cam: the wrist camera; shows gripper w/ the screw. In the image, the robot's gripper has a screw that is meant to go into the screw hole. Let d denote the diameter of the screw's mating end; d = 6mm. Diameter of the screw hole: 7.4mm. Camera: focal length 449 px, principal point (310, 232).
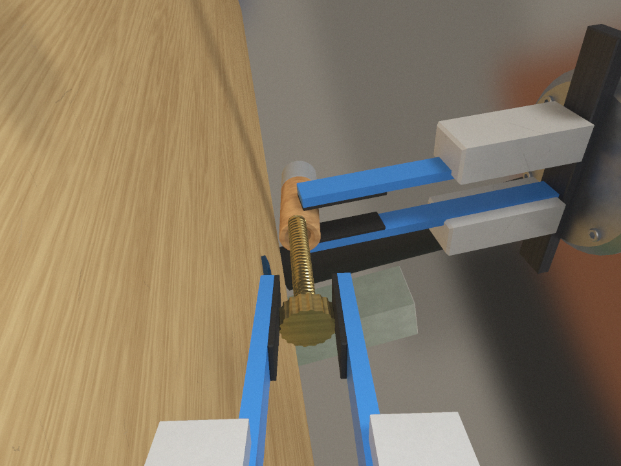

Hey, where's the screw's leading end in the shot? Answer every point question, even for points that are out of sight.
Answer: (296, 221)

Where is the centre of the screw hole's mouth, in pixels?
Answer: (299, 237)

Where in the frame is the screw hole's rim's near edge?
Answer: (299, 229)

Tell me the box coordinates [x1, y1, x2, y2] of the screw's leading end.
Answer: [287, 214, 305, 228]

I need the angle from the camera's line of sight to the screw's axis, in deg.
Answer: 38°

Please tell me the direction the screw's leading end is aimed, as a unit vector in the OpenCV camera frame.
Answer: [-0.09, -0.64, 0.77]

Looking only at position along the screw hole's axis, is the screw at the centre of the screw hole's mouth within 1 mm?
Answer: yes

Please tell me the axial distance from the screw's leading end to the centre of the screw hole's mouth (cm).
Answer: 0.03 cm

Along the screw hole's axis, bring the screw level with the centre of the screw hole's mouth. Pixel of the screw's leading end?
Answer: (296, 221)

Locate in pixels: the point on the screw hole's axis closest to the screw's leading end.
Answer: (299, 238)

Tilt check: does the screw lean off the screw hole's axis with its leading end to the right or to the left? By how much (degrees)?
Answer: left, 4°

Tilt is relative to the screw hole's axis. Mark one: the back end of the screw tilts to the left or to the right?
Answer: right

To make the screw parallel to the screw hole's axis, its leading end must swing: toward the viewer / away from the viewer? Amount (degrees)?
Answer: away, 1°

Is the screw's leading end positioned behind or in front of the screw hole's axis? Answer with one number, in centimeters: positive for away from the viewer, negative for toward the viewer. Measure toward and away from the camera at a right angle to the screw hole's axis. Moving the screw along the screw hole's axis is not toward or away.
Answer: -0.69

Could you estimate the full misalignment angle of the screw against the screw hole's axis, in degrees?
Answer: 4°
